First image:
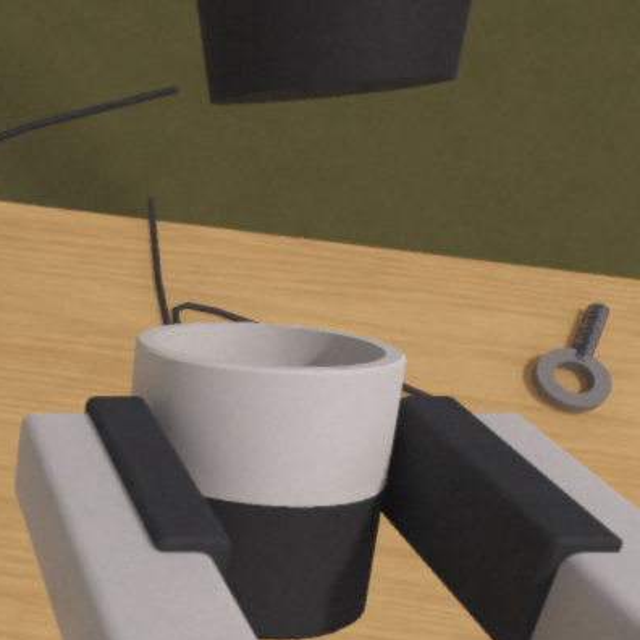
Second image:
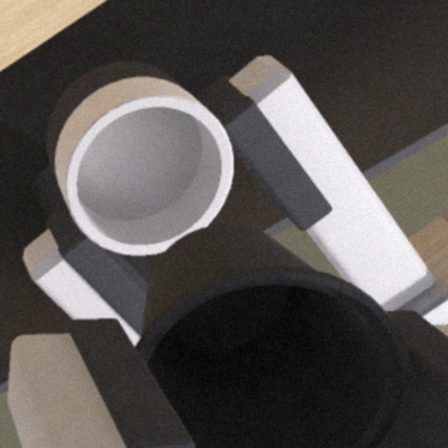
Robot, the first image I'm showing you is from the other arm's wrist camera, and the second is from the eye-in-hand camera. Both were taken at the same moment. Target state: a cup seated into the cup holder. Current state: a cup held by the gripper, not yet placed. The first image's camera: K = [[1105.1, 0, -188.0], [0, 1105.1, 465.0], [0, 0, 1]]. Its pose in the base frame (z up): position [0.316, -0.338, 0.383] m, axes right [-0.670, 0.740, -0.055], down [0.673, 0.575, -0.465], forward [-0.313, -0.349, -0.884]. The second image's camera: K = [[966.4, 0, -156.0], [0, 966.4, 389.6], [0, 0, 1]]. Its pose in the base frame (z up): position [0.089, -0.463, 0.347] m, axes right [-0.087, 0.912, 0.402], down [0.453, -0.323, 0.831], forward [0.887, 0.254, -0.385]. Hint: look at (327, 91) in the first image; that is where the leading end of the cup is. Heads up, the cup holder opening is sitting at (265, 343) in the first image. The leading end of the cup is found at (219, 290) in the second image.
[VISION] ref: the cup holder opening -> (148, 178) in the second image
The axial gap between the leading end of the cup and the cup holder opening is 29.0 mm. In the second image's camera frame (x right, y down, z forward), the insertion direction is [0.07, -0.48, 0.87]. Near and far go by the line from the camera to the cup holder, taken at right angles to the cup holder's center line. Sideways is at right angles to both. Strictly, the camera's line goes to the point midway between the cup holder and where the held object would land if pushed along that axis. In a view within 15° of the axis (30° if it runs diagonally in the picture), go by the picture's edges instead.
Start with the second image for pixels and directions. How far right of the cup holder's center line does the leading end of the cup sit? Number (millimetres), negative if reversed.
7.2
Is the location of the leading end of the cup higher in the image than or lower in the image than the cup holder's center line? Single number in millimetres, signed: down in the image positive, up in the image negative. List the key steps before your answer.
Tip at (219, 290), cup holder at (148, 178)
Gap along the axis ≈ 29.0 mm
Pushed straight in, it lands at (178, 230)
Its miss has a component of 51.9 px down in the image
Scale that way ≈ 5.18 px/mm
Offset = 51.9 / 5.18 = 10.0 mm
=> 10.0
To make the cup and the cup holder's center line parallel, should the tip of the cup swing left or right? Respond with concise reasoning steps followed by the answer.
Tip at (219, 290)
30 mm back along its center line: (253, 374)
If it were straight, that would be at (277, 375)
The difference has a component of 23.1 px left
At about 7.4 px/mm, that's 23.1 / 7.4 = 3.1 mm
Its tail end leans asin(3.1 / 30) = 6° that way, so its tip points right
=> Left
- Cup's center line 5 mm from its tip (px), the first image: (329, 40)
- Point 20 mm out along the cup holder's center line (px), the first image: (286, 175)
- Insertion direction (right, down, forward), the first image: [0.00, 0.95, 0.30]
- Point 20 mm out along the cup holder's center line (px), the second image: (172, 213)
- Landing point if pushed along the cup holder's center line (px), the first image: (291, 365)
